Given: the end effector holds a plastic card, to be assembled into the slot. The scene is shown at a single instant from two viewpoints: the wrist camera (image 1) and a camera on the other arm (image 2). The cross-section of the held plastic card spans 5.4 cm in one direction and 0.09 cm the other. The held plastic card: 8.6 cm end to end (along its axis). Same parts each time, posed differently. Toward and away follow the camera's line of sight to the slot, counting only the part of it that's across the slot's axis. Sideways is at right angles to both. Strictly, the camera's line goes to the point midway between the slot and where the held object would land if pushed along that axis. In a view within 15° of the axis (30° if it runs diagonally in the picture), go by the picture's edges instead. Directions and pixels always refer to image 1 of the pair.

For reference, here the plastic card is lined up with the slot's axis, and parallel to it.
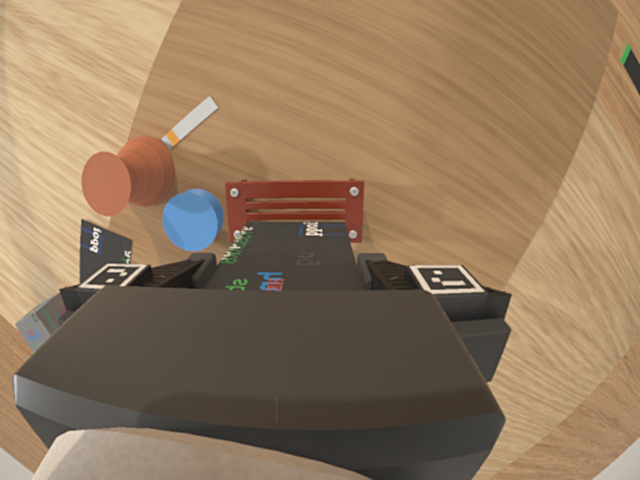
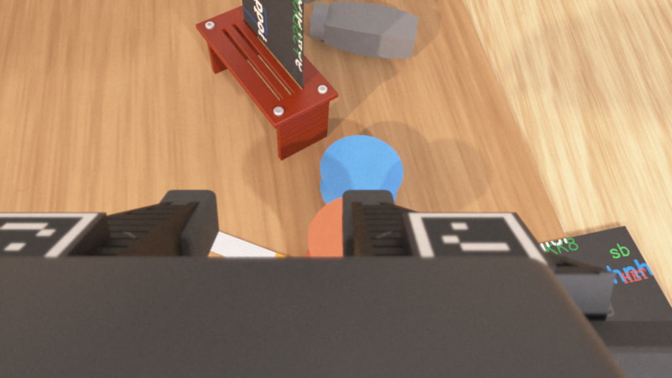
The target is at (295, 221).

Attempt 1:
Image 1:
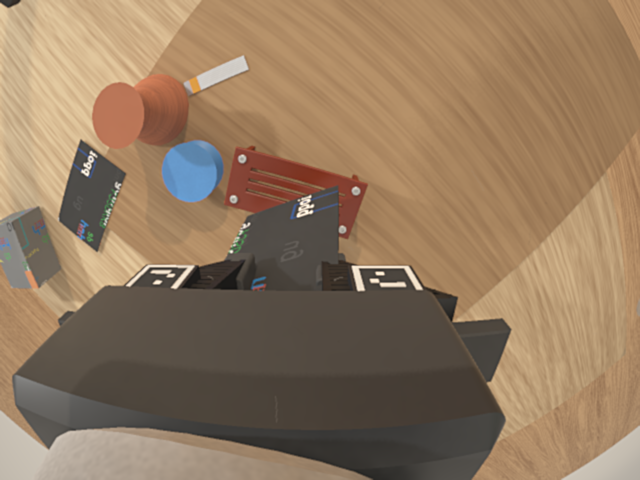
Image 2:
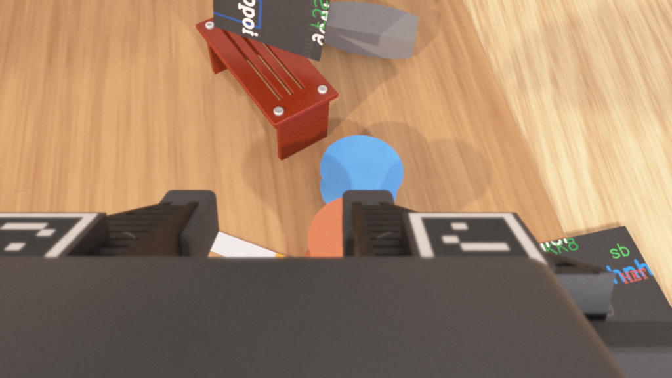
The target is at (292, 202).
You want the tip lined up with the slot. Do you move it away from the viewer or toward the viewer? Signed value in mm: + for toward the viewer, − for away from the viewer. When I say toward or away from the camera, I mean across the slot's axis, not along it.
-3.5
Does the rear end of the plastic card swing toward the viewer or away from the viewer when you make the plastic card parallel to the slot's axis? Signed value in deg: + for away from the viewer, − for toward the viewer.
-7
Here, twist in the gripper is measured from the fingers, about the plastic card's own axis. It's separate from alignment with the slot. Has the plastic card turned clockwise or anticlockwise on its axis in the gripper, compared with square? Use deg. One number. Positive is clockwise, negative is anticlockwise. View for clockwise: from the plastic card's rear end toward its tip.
-21
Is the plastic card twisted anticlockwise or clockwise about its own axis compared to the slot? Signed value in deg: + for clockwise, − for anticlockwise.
-37
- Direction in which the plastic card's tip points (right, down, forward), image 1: [0.06, -0.56, 0.83]

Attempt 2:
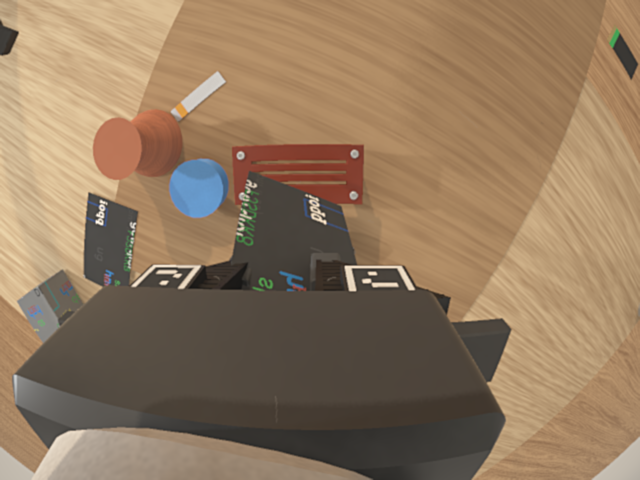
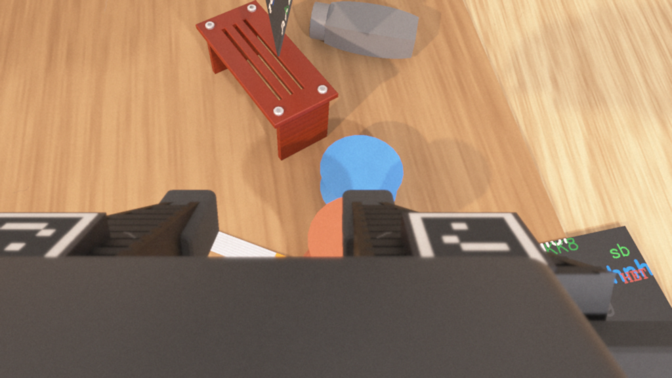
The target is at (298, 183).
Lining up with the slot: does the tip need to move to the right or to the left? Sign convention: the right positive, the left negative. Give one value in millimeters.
+0.1
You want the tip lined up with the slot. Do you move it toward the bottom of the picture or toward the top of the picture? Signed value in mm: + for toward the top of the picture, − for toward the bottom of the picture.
+0.2
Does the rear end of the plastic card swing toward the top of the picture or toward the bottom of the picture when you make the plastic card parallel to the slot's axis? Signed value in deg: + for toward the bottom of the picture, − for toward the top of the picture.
-19
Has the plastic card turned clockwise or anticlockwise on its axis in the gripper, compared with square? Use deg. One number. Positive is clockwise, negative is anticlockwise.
+27
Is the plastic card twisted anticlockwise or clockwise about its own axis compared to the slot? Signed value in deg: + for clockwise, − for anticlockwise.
+26
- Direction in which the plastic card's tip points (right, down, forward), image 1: [-0.09, -0.66, 0.75]

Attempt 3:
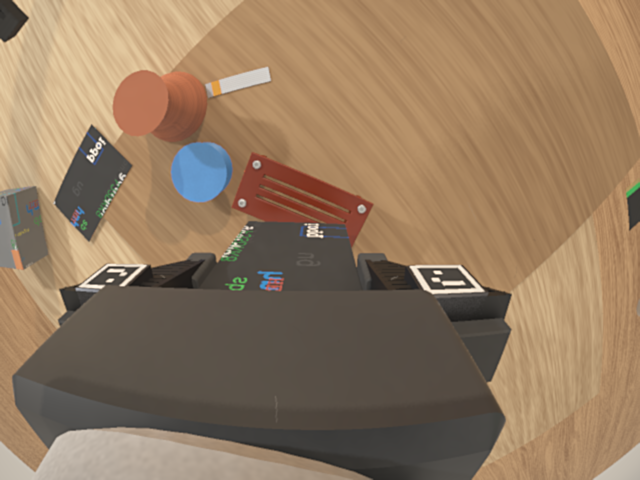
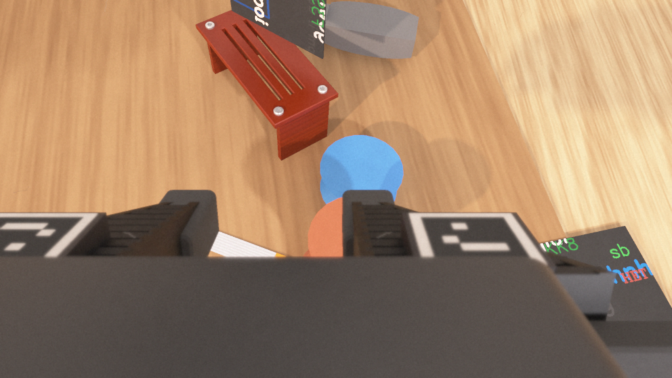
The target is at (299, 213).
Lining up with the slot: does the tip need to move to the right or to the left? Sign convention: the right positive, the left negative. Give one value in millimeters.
+0.5
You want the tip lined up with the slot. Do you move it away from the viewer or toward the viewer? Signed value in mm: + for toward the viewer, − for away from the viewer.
+2.8
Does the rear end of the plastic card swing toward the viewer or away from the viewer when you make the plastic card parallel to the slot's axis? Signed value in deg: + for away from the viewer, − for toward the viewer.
0
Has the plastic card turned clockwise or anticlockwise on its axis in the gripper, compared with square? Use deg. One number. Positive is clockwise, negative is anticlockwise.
+2
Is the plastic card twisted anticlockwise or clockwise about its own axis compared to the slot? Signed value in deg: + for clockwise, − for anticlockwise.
-22
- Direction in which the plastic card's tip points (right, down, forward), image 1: [0.01, -0.37, 0.93]

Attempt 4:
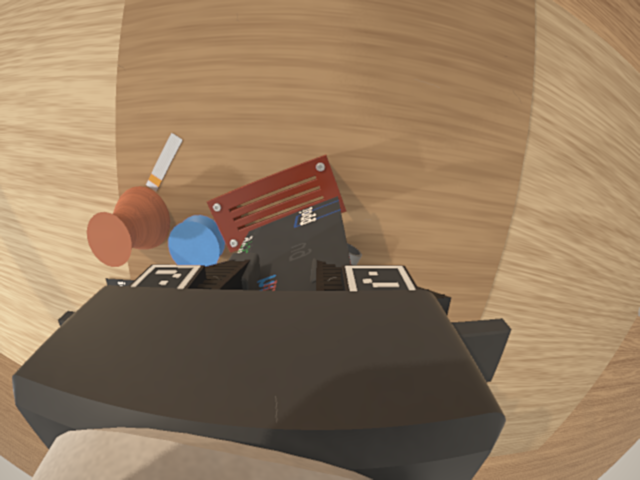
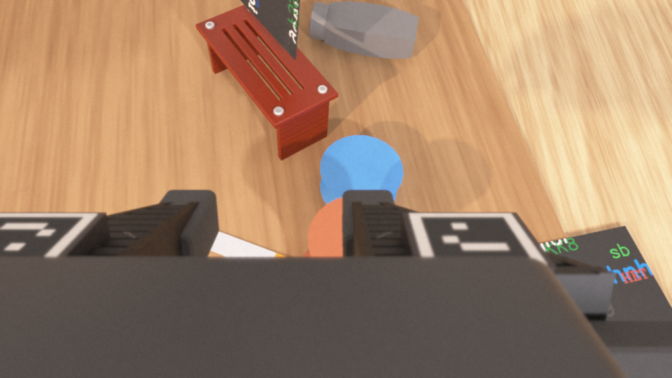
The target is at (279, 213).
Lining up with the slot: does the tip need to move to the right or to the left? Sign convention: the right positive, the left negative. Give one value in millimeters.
-7.0
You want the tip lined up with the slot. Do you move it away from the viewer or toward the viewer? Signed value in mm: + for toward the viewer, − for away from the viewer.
-5.2
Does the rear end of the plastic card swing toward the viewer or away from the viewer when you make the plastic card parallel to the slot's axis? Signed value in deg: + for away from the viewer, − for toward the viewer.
-3
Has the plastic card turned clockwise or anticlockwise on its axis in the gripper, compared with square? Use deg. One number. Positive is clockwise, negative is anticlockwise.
-22
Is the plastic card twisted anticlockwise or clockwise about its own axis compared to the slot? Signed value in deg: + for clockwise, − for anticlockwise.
-2
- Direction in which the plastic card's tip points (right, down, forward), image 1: [0.01, -0.44, 0.90]
